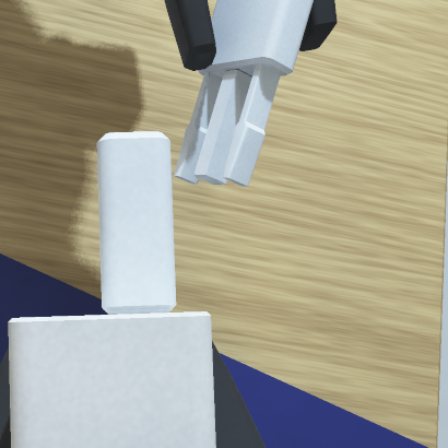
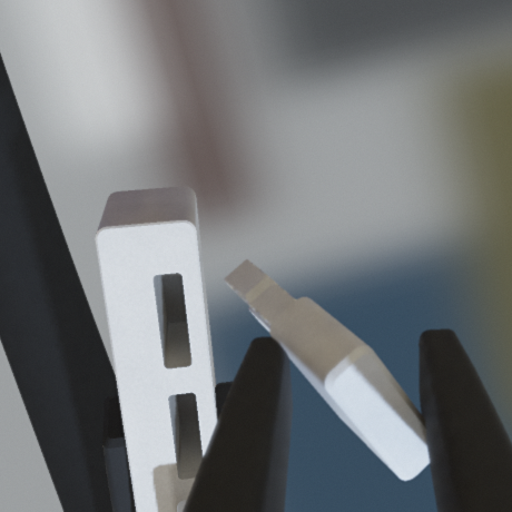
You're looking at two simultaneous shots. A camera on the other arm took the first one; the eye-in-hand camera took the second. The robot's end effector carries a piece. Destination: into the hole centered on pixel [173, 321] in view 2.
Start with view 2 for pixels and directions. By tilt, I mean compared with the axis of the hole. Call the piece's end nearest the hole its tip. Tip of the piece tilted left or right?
Left
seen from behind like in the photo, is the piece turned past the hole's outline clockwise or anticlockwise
anticlockwise
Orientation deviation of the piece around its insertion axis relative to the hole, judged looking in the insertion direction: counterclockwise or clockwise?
counterclockwise
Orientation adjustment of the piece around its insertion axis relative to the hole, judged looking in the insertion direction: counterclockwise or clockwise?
clockwise
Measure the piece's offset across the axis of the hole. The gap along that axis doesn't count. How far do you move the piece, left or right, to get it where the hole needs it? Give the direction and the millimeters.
21 mm left
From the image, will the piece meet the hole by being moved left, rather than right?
Yes
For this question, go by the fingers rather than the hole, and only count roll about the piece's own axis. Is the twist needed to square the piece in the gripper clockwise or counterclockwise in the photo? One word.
clockwise
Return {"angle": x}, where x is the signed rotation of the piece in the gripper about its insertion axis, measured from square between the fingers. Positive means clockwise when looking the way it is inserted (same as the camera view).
{"angle": -31}
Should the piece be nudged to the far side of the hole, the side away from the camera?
Yes
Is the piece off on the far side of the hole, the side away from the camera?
No
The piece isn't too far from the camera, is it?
No, it isn't.
